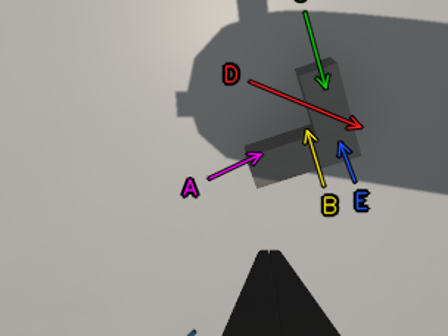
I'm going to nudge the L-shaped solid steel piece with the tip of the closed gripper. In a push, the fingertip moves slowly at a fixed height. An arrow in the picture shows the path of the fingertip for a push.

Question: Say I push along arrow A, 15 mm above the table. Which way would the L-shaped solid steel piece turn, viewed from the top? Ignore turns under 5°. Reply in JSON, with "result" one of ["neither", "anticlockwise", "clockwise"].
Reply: {"result": "neither"}

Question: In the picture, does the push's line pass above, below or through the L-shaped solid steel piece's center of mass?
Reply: Through it

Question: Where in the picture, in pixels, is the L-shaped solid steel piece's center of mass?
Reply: (308, 131)

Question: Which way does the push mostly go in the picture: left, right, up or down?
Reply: right
